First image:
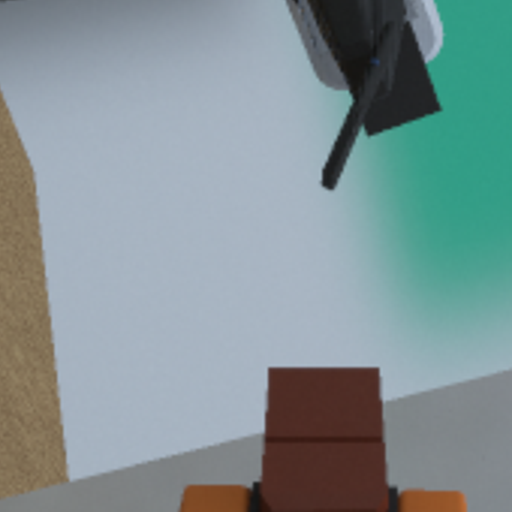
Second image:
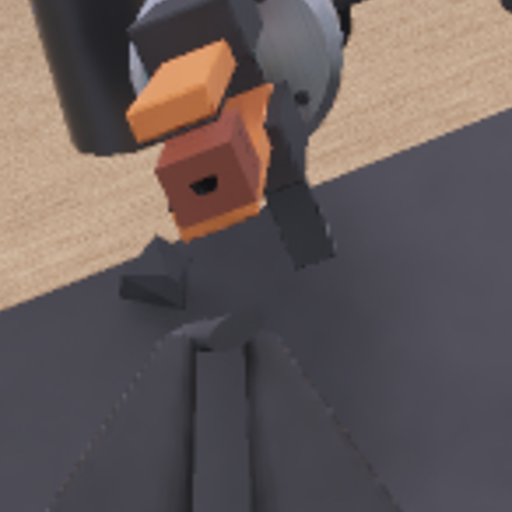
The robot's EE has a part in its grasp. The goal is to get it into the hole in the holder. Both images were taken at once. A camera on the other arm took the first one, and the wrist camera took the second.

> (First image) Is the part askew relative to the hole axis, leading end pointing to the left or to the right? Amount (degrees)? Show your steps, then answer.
Leading end at (326, 182)
30 mm back along its center line: (379, 61)
If it were straight, that would be at (326, 118)
The difference has a component of 52.1 px to the right
At about 5.42 px/mm, that's 52.1 / 5.42 = 9.6 mm
Its rear end leans asin(9.6 / 30) = 19° that way, so its leading end points to the left
Final answer: left, 19°
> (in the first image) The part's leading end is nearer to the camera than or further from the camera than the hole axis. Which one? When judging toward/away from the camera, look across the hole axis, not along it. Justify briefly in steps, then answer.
The first image: leading end at (326, 182), hole at (323, 423)
The second image: leading end at (174, 340), hole at (205, 186)
Let g be the gap along the axis, d the offset away from the first image's camera, and s the offset to the right in the first image
s ≈ 0.5 mm
In the first image it looks 40.0 mm out along the axis: 0.56 g - 0.83 d = 40.0
In the second image it looks 21.6 mm out along the axis: 0.33 g + 0.56 d - 0.76 s = 21.6
Solving: g = 69.2 mm, d = -1.5 mm
Final answer: nearer
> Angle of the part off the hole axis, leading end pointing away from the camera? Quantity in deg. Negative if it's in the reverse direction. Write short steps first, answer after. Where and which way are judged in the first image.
Leading end at (326, 182)
30 mm back along its center line: (379, 61)
If it were straight, that would be at (326, 118)
The difference has a component of 65.9 px nearer to the camera
At about 5.11 px/mm, that's 65.9 / 5.11 = 12.9 mm
Its rear end leans asin(12.9 / 30) = 25° that way, so its leading end points further from the camera
Final answer: 25
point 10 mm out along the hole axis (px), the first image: (323, 379)
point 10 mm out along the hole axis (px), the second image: (200, 203)
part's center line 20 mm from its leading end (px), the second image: (204, 335)
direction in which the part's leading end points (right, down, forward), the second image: [-0.27, 0.16, 0.95]
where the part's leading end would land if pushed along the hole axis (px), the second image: (213, 180)
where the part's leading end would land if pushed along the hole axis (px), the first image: (327, 410)
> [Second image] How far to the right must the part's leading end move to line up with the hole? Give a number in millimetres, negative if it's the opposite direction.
-1.2
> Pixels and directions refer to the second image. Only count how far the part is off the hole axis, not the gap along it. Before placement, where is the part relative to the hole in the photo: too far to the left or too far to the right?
It's too far to the right.
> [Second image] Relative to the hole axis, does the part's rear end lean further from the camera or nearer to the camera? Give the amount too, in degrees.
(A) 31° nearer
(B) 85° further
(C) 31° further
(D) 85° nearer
A
